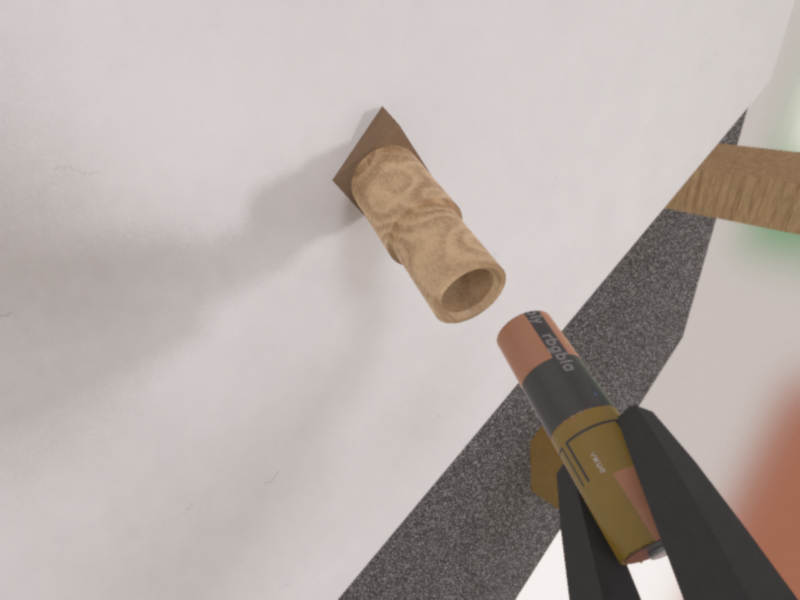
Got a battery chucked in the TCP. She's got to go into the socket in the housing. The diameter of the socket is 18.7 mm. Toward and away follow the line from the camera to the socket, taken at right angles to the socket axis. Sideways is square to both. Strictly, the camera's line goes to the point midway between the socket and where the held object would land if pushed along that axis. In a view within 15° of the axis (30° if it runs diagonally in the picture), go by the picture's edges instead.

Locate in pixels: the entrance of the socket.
(470, 294)
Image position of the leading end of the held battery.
(523, 330)
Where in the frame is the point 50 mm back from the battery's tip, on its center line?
(619, 482)
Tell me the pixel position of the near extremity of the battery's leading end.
(513, 316)
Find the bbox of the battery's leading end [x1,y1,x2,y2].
[496, 309, 550, 350]
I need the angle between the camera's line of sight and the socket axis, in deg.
56.3 degrees
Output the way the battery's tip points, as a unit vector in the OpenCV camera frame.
[-0.26, -0.68, 0.68]
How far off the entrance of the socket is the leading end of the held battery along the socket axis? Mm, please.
15 mm
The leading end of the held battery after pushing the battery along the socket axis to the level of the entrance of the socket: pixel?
(497, 297)
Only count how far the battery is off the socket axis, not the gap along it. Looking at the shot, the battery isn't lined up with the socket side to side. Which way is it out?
Right
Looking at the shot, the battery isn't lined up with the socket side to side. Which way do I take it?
Left
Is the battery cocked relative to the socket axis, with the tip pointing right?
Yes
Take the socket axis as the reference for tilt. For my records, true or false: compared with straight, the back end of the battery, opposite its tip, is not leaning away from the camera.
True
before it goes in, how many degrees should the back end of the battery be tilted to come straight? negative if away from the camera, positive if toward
-7.2°
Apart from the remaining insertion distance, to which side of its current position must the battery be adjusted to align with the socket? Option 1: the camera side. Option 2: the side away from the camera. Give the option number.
1
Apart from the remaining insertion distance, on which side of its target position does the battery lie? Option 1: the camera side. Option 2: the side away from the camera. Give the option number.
2
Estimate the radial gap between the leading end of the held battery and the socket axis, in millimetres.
13 mm
